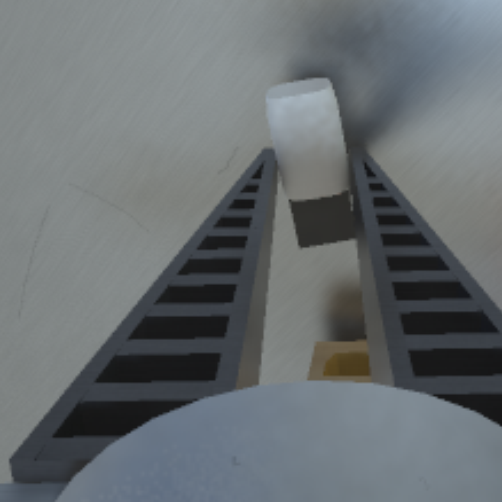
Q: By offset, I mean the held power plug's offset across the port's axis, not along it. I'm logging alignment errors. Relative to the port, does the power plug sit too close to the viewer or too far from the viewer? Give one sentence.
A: It sits too far from the viewer.

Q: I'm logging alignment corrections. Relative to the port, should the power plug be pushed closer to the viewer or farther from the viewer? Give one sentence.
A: It should be pushed closer to the viewer.

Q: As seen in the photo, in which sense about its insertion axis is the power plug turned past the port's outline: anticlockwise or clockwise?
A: anticlockwise
